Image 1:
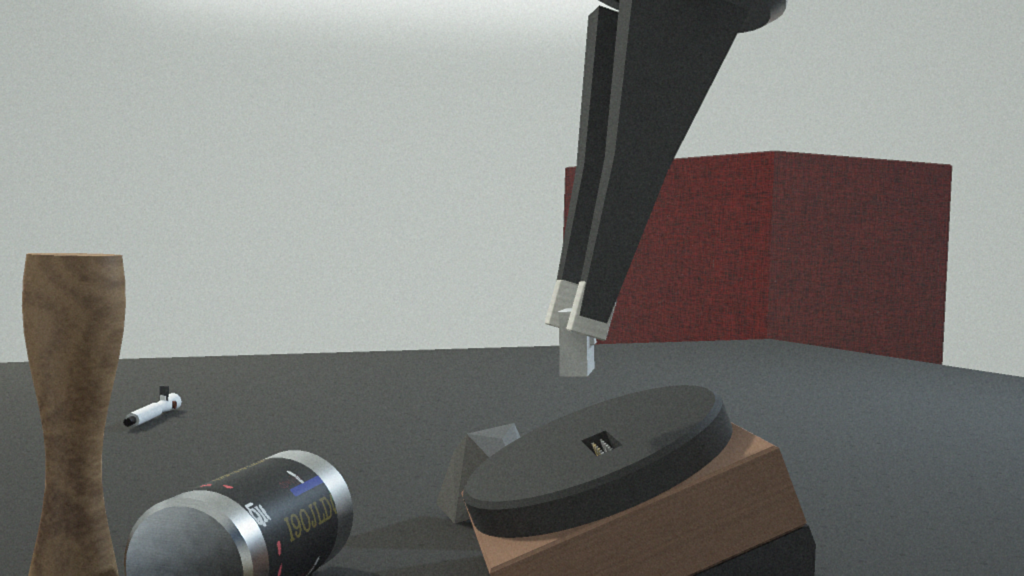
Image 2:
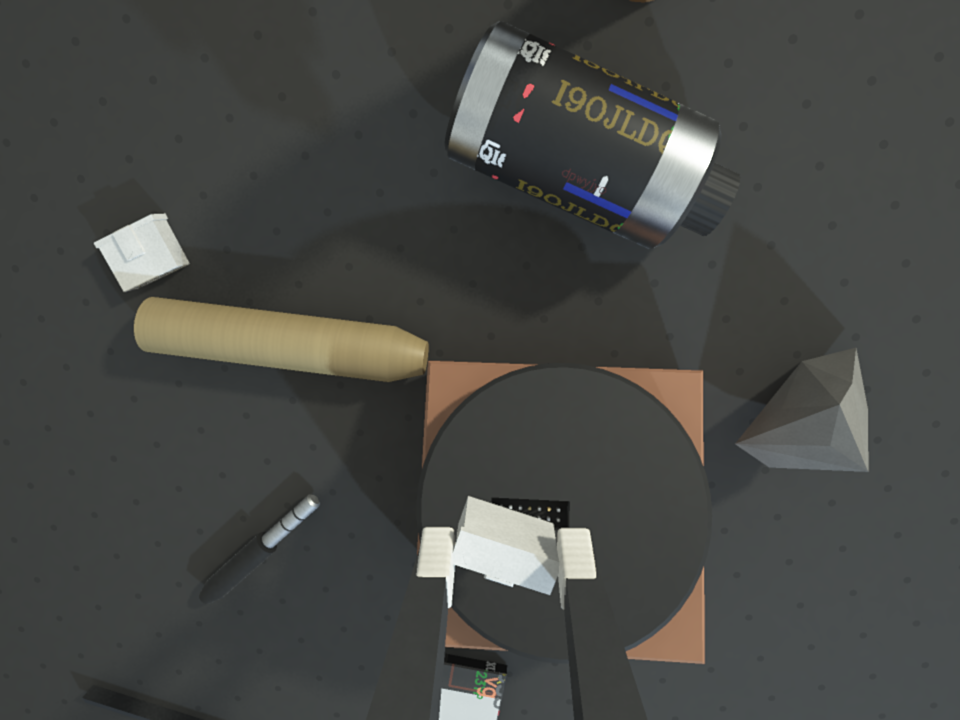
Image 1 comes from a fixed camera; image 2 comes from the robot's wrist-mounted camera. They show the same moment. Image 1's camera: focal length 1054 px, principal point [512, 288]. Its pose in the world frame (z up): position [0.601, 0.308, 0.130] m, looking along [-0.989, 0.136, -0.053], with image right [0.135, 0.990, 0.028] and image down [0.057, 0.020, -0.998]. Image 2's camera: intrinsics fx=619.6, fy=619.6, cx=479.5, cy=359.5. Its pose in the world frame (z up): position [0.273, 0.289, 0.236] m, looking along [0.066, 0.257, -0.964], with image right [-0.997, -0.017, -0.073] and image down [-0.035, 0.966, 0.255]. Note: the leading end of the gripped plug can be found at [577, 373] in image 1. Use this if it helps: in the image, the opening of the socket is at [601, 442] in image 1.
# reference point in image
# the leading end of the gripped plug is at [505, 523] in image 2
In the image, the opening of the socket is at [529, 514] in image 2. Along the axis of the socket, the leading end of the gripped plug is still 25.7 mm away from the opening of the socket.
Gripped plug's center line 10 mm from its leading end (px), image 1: [577, 341]
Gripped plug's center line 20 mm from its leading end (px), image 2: [505, 563]
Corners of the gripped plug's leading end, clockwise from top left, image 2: [468, 495], [553, 523], [542, 550], [458, 523]
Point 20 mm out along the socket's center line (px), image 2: [531, 521]
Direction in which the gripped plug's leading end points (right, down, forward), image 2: [0.04, -0.22, 0.97]
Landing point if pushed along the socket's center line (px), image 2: [507, 513]
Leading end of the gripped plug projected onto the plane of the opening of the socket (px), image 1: [606, 447]
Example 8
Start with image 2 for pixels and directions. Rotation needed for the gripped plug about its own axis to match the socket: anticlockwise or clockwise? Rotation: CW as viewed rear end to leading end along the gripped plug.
Anticlockwise
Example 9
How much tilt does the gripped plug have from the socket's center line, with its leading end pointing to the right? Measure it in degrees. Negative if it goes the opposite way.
-1
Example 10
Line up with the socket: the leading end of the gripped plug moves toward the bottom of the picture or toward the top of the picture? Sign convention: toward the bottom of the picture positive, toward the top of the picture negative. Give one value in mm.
0
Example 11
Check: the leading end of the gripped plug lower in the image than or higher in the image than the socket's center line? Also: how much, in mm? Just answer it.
0 mm
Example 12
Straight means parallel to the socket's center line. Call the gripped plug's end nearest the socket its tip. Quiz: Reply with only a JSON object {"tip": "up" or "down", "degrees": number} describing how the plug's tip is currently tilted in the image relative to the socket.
{"tip": "up", "degrees": 21}
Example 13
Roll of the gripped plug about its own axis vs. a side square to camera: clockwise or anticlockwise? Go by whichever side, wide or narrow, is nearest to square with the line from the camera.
Clockwise
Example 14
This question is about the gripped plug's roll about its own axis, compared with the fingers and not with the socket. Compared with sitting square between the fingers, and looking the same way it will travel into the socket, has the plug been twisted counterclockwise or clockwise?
clockwise
